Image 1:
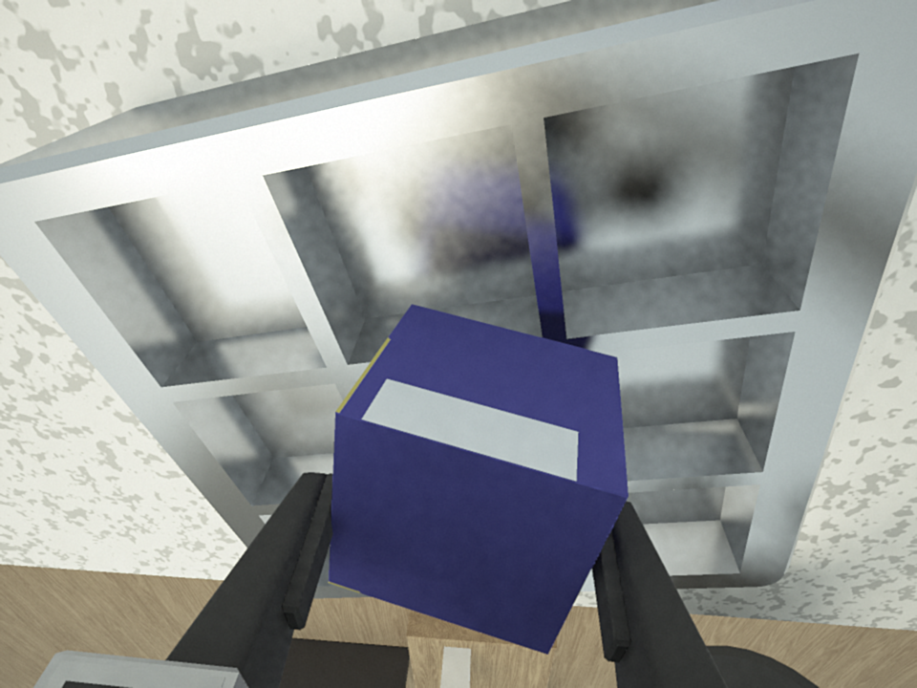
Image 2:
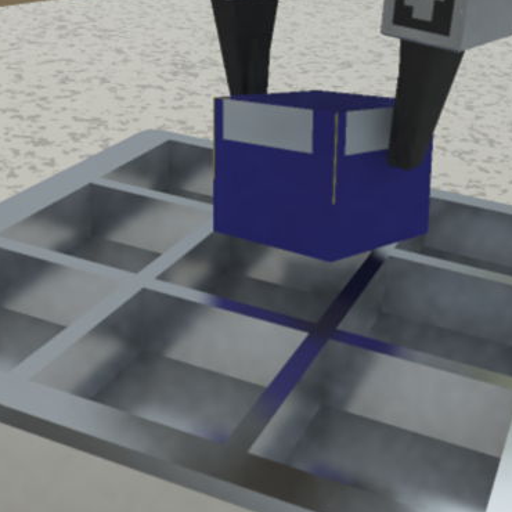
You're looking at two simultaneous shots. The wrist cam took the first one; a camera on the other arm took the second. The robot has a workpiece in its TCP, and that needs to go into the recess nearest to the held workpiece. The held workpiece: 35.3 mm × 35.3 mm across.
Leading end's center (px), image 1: (491, 410)
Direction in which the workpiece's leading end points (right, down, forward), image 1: [0.22, -0.49, 0.84]

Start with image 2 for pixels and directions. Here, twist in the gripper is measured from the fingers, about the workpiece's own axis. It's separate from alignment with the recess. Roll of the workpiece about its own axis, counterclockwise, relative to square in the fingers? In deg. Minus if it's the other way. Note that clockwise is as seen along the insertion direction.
-6.6
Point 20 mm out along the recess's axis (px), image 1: (459, 521)

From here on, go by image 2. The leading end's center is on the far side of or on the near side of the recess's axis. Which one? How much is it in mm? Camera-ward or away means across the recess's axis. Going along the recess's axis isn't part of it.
9 mm to the far side

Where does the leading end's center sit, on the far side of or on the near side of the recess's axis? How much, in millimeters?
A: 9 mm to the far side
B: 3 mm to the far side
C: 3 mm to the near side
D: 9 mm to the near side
A

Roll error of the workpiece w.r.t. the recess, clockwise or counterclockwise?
Clockwise

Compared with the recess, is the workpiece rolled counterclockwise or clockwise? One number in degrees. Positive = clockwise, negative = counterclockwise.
+20.6
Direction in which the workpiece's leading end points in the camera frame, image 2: [-0.03, 0.97, 0.24]

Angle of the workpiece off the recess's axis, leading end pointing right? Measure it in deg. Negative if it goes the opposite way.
+3.3
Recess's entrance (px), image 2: (269, 264)
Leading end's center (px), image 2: (321, 232)
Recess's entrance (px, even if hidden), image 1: (466, 437)
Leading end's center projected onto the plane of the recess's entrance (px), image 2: (319, 251)
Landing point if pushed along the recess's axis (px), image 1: (492, 391)

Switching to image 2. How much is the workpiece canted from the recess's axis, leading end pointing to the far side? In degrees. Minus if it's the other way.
-10.8
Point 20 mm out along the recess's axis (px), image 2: (274, 181)
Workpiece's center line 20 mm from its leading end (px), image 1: (469, 489)

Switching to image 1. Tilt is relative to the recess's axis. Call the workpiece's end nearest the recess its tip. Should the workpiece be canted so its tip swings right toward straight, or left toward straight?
Left
